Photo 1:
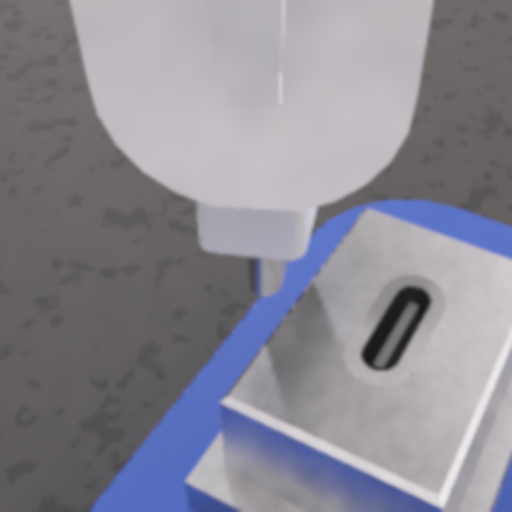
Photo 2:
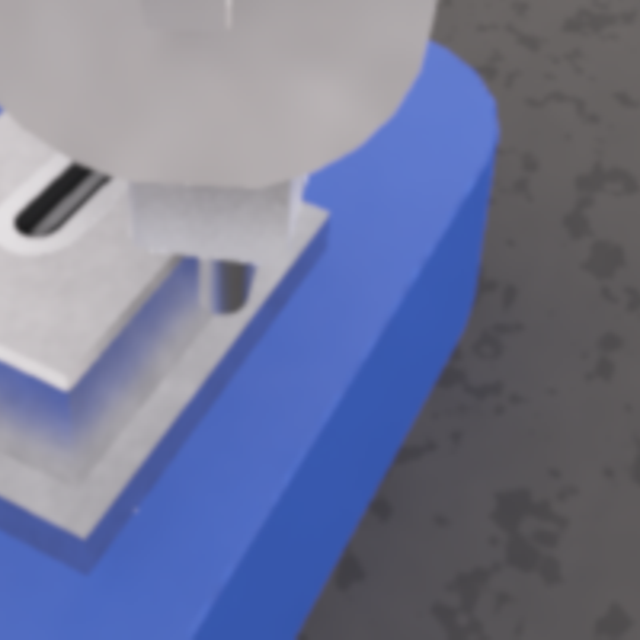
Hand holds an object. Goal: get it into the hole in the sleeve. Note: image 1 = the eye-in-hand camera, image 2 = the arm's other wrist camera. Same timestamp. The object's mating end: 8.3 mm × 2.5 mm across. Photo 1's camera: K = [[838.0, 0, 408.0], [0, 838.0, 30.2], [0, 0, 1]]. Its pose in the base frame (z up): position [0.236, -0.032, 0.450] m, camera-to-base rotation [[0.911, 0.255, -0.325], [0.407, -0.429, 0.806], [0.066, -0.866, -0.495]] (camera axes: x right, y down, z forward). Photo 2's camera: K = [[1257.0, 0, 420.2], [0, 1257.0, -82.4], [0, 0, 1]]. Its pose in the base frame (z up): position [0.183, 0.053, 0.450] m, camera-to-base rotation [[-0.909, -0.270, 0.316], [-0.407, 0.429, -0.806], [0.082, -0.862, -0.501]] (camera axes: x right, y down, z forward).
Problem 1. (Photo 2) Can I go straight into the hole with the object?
No. Roll the object 20 degrees clockwise, as seen from its upper end. Shift the object 9 mm left and 7 mm away from the camera. Then push it straight in.

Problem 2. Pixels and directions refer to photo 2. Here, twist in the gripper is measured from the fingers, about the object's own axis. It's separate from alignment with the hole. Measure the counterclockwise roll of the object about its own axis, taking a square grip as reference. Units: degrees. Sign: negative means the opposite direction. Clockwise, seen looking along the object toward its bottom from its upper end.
-5
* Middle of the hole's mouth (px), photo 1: (397, 326)
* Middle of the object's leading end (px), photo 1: (273, 259)
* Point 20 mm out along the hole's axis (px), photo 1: (416, 110)
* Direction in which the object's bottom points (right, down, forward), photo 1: [-0.07, 0.87, 0.50]
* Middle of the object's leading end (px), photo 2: (236, 259)
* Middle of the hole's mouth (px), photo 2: (72, 189)
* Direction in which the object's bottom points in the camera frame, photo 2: [-0.08, 0.86, 0.50]
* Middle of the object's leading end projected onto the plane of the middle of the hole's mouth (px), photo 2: (236, 270)
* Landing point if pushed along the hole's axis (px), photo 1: (274, 266)

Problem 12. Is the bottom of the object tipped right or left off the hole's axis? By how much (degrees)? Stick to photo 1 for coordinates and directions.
0 degrees

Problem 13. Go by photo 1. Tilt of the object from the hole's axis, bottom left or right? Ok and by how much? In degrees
0 degrees

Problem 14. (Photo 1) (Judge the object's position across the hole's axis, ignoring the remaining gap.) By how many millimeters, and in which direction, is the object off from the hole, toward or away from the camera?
6 mm away from the camera

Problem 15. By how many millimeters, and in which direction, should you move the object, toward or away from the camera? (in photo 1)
6 mm toward the camera
